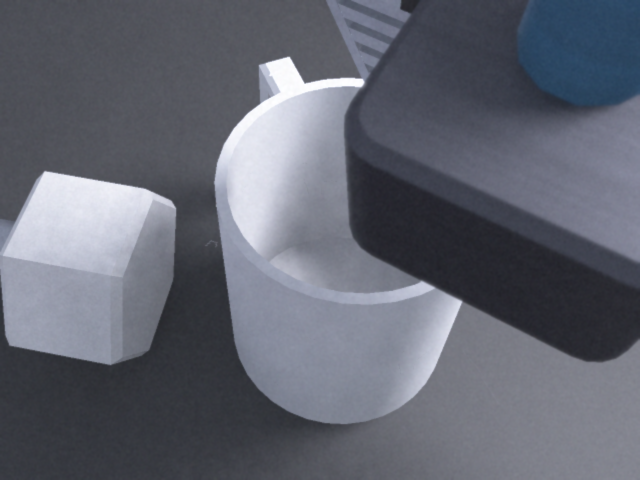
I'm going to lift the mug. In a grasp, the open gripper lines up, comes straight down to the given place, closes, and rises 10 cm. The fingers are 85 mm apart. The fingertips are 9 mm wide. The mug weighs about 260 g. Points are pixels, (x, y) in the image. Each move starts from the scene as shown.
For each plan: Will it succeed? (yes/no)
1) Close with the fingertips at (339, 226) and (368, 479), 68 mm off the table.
yes
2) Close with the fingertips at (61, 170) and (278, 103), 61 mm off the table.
no
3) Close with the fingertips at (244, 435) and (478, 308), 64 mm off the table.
no
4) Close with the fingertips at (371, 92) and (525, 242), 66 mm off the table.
no
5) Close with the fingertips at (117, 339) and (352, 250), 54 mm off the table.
yes
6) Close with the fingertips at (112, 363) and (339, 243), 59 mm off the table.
yes
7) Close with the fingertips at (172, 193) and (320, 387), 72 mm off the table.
no
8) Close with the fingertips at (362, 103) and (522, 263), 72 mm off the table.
no
